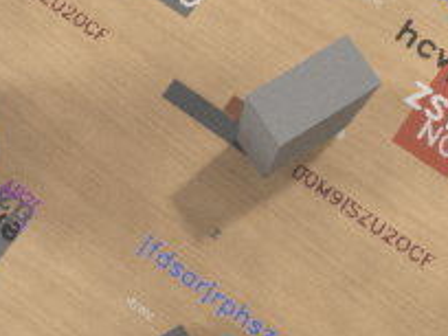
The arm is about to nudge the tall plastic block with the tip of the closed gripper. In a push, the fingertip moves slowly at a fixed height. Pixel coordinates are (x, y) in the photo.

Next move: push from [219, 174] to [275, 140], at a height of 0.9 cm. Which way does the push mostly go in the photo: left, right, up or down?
right

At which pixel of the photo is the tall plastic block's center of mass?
[301, 113]

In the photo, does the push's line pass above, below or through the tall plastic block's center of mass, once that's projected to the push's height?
Through it

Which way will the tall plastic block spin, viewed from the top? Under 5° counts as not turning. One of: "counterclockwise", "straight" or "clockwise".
straight
